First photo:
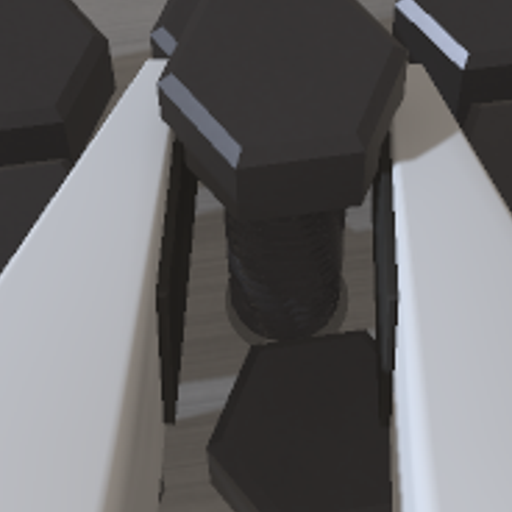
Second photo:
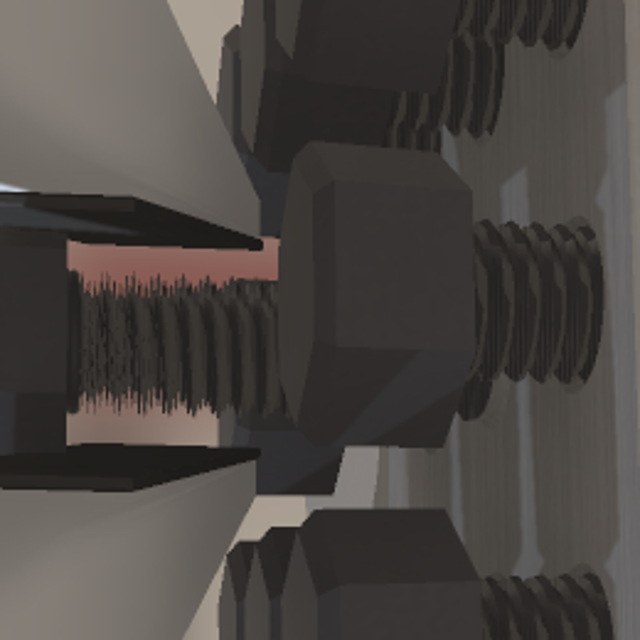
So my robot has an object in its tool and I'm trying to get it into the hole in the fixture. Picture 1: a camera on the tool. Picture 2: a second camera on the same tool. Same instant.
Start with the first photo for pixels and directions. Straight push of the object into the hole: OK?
Yes. It's lined up and straight, so push it straight in.
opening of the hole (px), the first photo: (286, 299)
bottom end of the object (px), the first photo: (285, 294)
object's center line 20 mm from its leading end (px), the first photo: (284, 200)
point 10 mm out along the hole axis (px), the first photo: (286, 255)
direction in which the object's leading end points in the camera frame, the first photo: [-0.02, 0.51, 0.86]
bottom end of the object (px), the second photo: (478, 355)
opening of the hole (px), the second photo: (491, 354)
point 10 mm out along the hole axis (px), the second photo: (378, 351)
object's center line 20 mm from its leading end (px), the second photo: (243, 348)
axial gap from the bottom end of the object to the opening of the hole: 1.2 mm
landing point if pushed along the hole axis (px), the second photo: (490, 356)
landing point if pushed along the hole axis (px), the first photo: (285, 298)
